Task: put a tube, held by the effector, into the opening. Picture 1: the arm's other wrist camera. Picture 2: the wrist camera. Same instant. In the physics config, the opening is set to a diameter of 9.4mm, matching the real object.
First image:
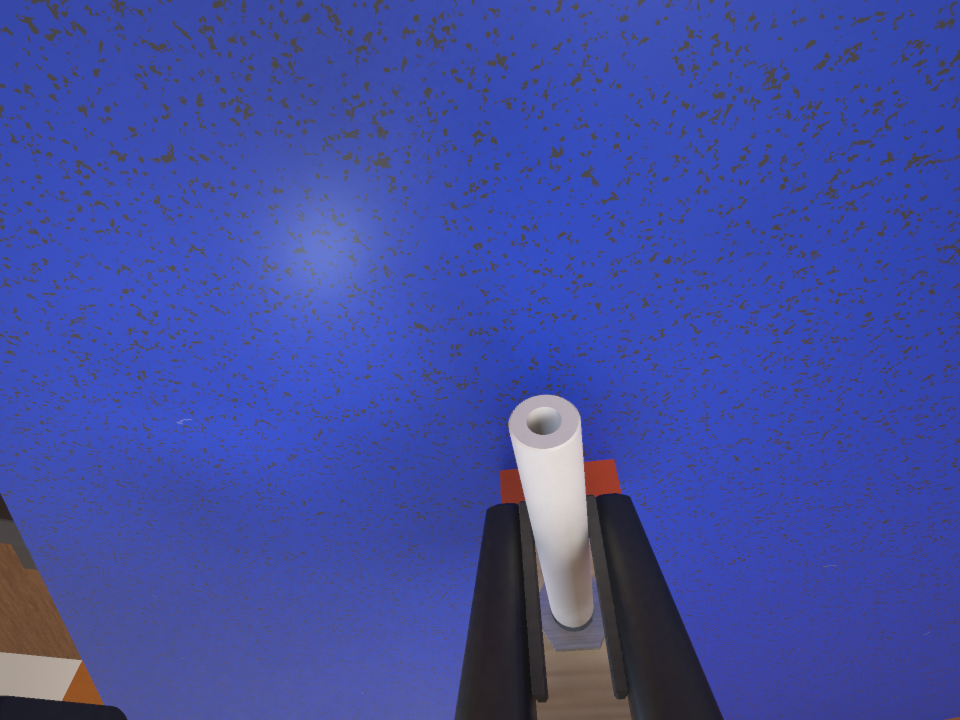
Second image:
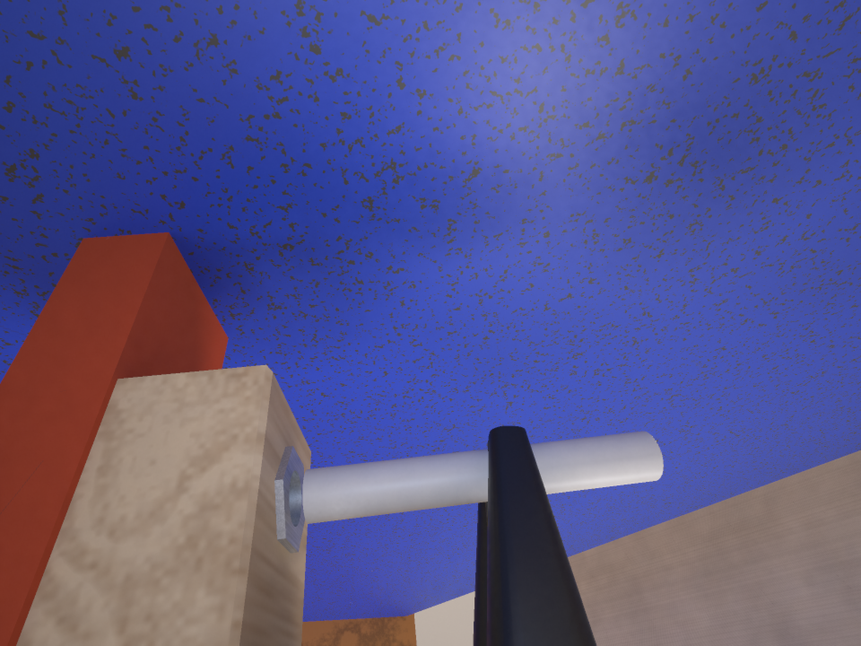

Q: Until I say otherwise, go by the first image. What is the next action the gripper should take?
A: It's lined up and straight, so push it straight in.
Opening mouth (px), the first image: [572, 608]
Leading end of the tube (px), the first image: [571, 604]
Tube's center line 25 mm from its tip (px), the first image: [564, 554]
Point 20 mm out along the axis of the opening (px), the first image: [566, 570]
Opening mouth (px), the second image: [295, 498]
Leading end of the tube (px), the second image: [308, 496]
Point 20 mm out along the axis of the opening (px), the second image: [407, 484]
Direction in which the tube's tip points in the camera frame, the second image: [-0.99, 0.09, -0.08]
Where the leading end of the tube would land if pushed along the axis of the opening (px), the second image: [295, 497]
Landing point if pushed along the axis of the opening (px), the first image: [572, 607]
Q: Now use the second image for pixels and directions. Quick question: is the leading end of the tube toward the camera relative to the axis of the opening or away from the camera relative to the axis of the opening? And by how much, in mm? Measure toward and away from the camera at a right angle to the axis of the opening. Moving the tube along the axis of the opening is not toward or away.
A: 0 mm
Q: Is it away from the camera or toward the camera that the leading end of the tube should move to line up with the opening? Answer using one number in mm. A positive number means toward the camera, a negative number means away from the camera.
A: 0
